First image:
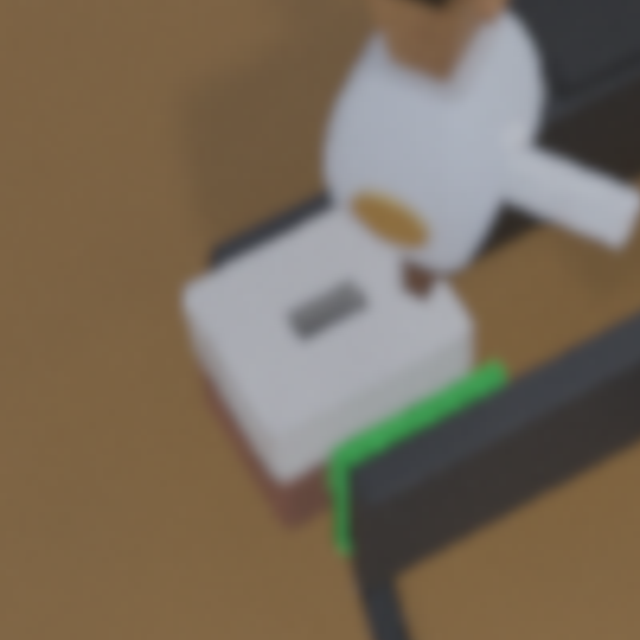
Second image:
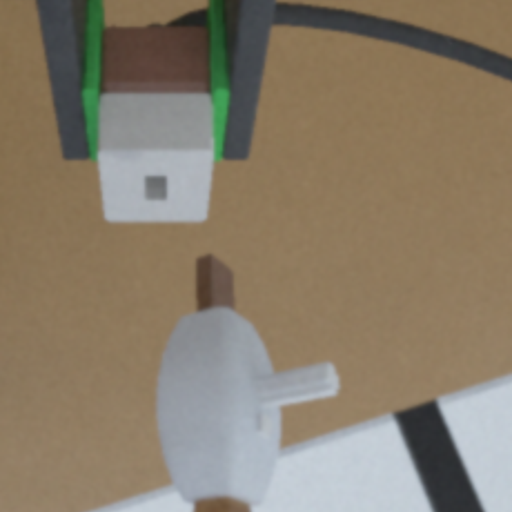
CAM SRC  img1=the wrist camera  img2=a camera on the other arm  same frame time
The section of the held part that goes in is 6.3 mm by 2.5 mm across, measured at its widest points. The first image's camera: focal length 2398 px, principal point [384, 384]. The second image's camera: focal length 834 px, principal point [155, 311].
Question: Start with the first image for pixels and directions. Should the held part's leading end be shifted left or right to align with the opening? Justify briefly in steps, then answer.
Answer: Leading end at [429, 267], opening at [327, 310]
Gap along the axis ≈ 15.7 mm
Pushed straight in, it lands at [429, 352]
Its miss has a component of 100.6 px right
Scale that way ≈ 11.56 px/mm
Offset = 100.6 / 11.56 = 8.7 mm
Answer: left
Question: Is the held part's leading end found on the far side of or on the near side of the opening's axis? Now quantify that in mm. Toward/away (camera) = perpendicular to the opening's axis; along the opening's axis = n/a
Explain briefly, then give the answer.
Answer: The first image: leading end at [429, 267], opening at [327, 310]
The second image: leading end at [214, 264], opening at [155, 188]
Let g be the gap along the axis, d the offset away from the first image's camera, and s the offset to the right in the first image
s ≈ 8.7 mm
In the first image it looks 2.7 mm out along the axis: 0.45 g + 0.89 d - 0.04 s = 2.7
In the second image it looks 10.4 mm out along the axis: 0.85 g - 0.25 d - 0.47 s = 10.4
Solving: g = 15.7 mm, d = -4.5 mm
Answer: near side, 4.5 mm
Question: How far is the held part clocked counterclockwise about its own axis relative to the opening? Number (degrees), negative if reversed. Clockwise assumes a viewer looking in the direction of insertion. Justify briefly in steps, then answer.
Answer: Across its leading end, its midline runs from [415, 261] to [443, 273]
Matched to the opening, that would run from [421, 256] to [437, 279]
So it's rolled about 34° counterclockwise
Answer: +34
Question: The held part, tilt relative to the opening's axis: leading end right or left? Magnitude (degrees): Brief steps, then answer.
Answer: Leading end at [429, 267]
30 mm back along its center line: [436, 61]
If it were straight, that would be at [429, 65]
The difference has a component of 6.8 px right
At about 14.53 px/mm, that's 6.8 / 14.53 = 0.5 mm
Its rear end leans asin(0.5 / 30) = 1° that way, so its leading end points left
Answer: left, 1°
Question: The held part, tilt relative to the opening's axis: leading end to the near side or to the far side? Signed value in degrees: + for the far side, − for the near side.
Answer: 0
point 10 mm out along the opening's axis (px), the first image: [322, 256]
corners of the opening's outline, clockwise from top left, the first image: [281, 314], [352, 276], [372, 306], [300, 344]
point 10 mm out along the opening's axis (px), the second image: [155, 246]
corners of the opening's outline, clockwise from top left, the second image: [144, 175], [167, 175], [166, 200], [144, 200]
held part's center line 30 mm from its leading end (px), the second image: [221, 480]
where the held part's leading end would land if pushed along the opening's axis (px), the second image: [211, 167]
